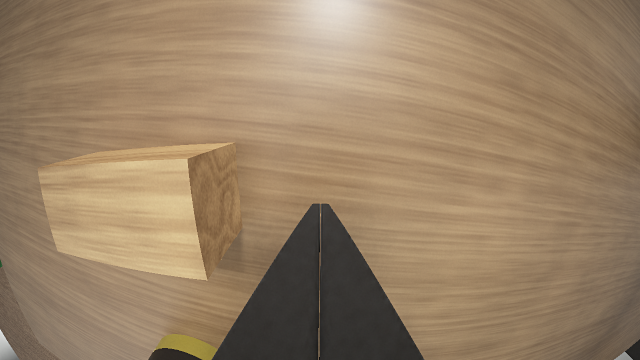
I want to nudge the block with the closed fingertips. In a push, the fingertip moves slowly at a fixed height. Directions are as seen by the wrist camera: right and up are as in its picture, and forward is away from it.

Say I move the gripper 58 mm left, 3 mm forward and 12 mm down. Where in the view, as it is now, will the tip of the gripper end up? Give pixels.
[183, 236]

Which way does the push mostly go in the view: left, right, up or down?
left

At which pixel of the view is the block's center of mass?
[133, 199]

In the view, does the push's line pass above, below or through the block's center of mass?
Below it

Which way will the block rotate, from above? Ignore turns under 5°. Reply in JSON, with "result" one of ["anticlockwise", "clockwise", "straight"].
{"result": "clockwise"}

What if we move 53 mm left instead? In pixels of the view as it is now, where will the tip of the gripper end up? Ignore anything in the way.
[186, 208]

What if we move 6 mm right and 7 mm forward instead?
[336, 208]
